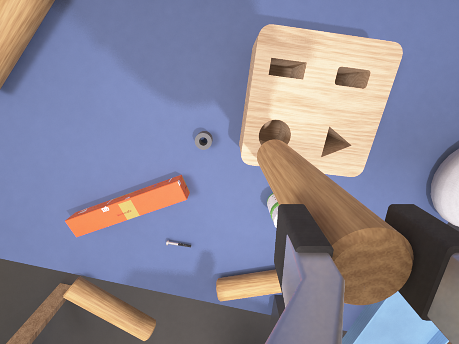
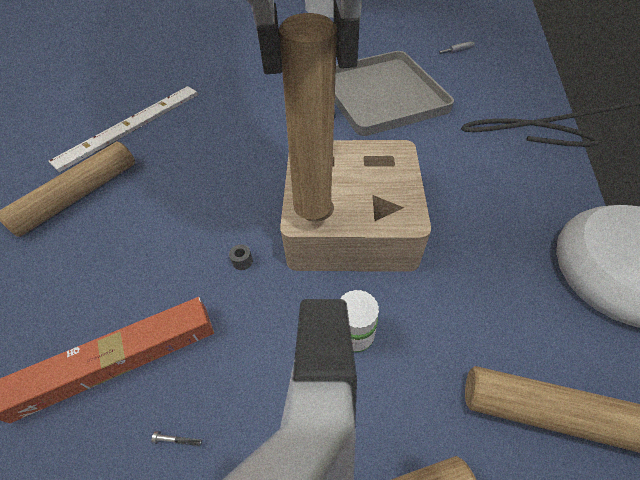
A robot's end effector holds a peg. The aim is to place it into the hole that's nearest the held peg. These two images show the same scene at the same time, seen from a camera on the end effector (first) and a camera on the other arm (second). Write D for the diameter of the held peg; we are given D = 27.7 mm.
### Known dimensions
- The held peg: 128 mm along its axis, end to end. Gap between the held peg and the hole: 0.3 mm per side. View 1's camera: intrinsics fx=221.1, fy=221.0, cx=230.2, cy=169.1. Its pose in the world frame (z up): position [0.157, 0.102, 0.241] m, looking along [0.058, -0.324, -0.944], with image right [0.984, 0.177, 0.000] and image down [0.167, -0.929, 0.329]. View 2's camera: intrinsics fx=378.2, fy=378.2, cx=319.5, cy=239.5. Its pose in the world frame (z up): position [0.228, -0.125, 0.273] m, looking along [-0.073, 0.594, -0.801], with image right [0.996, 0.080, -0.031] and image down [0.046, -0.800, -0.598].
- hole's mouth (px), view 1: [274, 136]
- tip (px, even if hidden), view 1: [273, 155]
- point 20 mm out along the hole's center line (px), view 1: [279, 140]
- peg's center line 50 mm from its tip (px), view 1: [290, 176]
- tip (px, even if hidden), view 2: [312, 207]
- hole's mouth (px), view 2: [316, 207]
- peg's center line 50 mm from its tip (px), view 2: [310, 153]
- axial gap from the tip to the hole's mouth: 0.0160 m
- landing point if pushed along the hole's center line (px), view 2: [313, 221]
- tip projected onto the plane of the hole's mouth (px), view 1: [269, 150]
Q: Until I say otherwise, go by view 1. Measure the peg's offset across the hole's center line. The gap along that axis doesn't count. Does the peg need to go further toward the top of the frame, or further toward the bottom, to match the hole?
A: Further toward the top
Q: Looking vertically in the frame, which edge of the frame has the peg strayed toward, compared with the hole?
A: The bottom edge
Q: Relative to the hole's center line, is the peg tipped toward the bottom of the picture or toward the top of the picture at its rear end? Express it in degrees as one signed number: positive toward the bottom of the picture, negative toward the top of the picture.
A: 0
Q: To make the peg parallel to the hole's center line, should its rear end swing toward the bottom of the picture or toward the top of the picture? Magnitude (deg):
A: 0°
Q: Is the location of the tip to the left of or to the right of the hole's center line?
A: left
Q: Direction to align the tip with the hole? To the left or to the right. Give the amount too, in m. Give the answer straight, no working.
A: right, 0.0036 m
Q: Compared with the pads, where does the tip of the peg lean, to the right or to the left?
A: left
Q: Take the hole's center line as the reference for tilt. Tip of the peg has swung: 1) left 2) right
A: 1
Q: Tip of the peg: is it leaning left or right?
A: Left.
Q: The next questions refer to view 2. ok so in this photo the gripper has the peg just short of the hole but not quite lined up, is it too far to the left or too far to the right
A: too far to the left
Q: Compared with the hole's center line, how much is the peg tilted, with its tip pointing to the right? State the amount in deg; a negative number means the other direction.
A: -2
